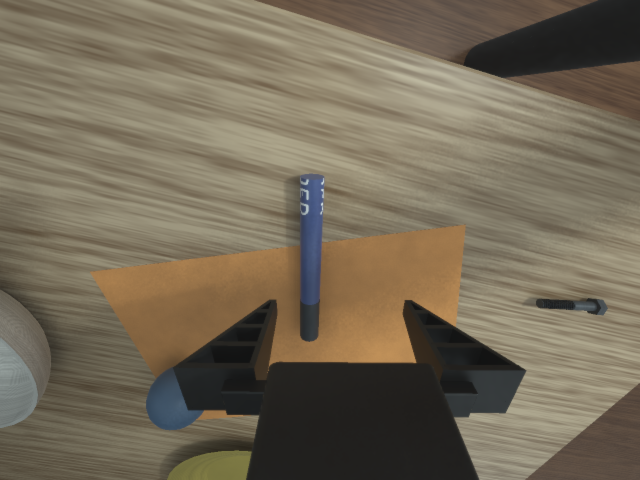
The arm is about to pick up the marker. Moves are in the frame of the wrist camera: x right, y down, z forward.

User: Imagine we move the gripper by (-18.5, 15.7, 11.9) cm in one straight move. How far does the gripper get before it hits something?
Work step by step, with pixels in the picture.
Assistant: Path of the gripper's tip: (340, 306) to (151, 431)
Height above the table: 5.9 cm to 2.6 cm
After 14.9 cm, a finger hits the ball at (164, 395).
Answer: About 14.9 cm

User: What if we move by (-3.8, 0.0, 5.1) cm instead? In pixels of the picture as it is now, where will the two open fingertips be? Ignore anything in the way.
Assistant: (238, 290) and (334, 290)

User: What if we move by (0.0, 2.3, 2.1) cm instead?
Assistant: (282, 333) and (393, 333)
